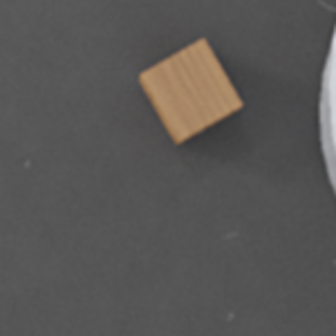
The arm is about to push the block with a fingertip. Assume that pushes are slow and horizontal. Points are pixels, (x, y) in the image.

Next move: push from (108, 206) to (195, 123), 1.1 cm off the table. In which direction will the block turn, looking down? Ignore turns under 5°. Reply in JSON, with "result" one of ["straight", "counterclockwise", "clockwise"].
{"result": "counterclockwise"}
